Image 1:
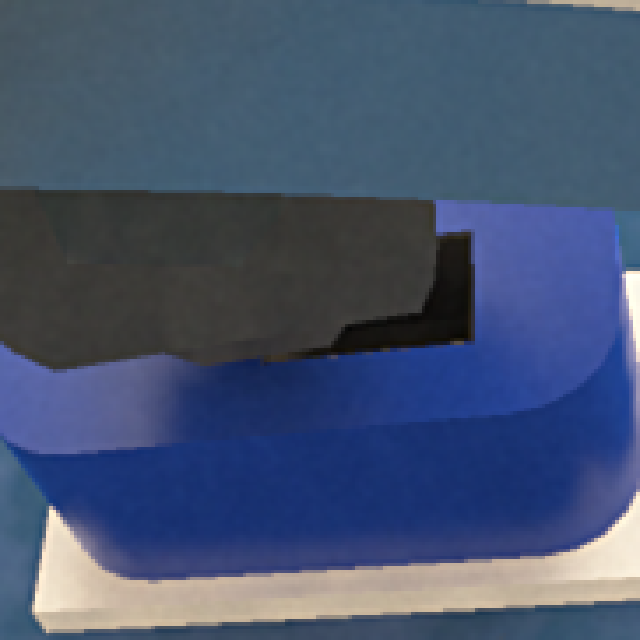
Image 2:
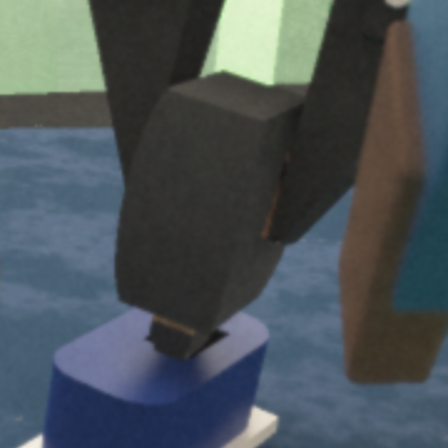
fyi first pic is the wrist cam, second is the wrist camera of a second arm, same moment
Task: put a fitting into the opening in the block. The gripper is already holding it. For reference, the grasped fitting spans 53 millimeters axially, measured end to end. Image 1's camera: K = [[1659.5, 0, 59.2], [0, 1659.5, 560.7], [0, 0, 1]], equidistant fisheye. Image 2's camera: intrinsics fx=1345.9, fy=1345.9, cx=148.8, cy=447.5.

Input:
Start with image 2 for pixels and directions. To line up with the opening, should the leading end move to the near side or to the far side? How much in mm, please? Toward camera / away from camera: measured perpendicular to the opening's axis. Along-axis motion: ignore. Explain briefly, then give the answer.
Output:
Image 2: leading end at (178, 348), opening at (187, 336)
Image 1: leading end at (265, 324), opening at (368, 295)
Let g be the gap along the axis, d the offset away from image 2's camera, and s the offset to the right in image 2
s ≈ -1.2 mm
In image 2 it looks -2.8 mm out along the axis: 0.91 g + 0.42 d = -2.8
In image 1 it looks -8.7 mm across the axis (right is positive): 0.99 d + 0.12 s = -8.7
Solving: g = 0.9 mm, d = -8.6 mm
=> 8.6 mm to the far side
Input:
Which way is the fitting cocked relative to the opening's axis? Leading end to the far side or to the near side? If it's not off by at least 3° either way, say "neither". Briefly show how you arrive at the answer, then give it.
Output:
If it were straight, the fitting would be seen about 65° from end-on
It's seen about 66° from end-on
Its tail end leans 66 - 65 = 1° to the far side, so its leading end points to the near side
=> neither
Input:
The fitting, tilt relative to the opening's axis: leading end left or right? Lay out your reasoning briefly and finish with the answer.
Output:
Leading end at (178, 348)
50 mm back along its center line: (238, 108)
If it were straight, that would be at (225, 107)
The difference has a component of 12.4 px right
At about 5.4 px/mm, that's 12.4 / 5.4 = 2.3 mm
Its tail end leans asin(2.3 / 50) = 3° that way, so its leading end points left
=> Left
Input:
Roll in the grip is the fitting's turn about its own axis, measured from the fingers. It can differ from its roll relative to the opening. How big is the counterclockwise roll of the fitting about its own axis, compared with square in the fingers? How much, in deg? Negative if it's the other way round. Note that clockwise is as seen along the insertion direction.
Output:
-2
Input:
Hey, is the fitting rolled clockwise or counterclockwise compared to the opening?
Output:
Counterclockwise
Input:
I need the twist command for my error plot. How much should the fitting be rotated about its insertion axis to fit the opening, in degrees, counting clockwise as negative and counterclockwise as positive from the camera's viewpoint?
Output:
-6°
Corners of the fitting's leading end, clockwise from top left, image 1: (203, 304), (325, 284), (329, 346), (204, 366)
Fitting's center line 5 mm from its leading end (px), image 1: (250, 288)
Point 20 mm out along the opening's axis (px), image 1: (304, 128)
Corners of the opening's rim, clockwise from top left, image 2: (145, 339), (184, 316), (228, 333), (190, 357)
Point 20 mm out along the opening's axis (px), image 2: (204, 247)
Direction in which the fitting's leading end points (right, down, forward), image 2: [-0.21, 0.86, 0.47]
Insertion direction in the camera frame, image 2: [-0.16, 0.85, 0.50]
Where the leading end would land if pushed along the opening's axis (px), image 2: (178, 352)
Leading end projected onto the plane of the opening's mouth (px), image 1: (268, 331)
